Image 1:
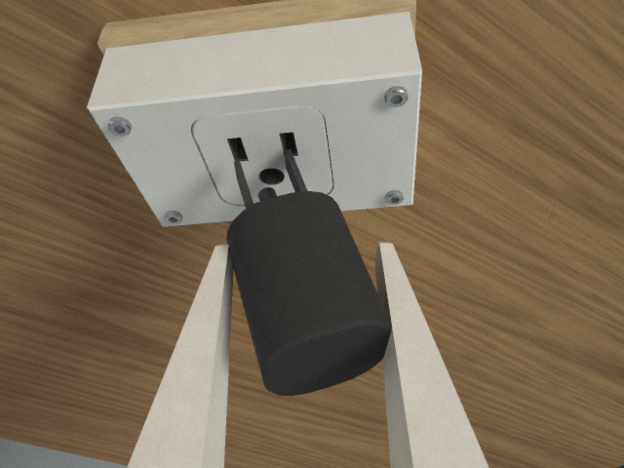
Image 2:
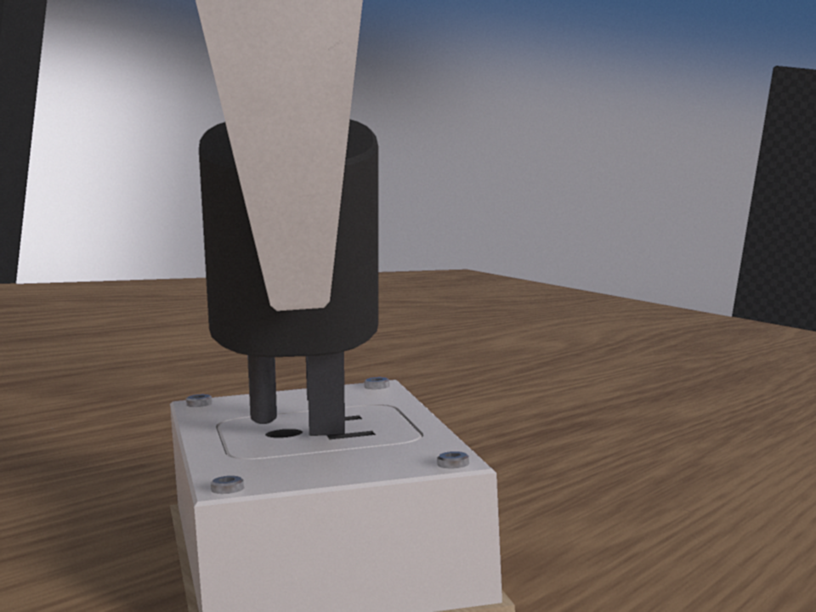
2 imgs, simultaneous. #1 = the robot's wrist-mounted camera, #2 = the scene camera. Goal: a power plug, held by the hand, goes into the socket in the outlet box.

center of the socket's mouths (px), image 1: (267, 161)
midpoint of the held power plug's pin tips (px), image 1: (264, 177)
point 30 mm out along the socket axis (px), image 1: (263, 263)
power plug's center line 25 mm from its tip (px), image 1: (291, 254)
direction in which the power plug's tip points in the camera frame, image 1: [-0.30, -0.77, 0.56]
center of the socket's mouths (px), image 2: (316, 430)
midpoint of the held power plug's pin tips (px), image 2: (296, 417)
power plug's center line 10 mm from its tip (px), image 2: (295, 368)
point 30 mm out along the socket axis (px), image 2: (305, 263)
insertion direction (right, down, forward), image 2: [0.05, 0.99, 0.15]
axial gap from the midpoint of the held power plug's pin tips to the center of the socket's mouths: 2 mm
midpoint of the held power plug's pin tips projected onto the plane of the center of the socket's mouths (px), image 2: (297, 430)
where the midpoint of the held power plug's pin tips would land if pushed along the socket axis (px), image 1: (264, 170)
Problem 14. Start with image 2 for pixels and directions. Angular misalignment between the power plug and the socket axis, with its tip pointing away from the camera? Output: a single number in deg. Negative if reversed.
16
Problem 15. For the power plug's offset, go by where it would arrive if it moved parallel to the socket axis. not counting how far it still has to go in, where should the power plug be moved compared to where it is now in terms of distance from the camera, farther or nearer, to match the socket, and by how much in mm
nearer, 1 mm
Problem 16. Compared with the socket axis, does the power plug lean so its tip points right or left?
left
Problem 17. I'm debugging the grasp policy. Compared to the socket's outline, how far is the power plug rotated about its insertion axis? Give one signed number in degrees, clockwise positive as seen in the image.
7°
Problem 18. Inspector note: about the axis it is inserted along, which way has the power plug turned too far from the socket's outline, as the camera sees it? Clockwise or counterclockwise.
clockwise
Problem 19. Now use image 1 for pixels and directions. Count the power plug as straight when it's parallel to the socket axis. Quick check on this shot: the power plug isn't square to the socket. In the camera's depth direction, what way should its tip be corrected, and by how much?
Toward the camera, 4°
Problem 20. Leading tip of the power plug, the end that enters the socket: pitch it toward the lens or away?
Toward the lens
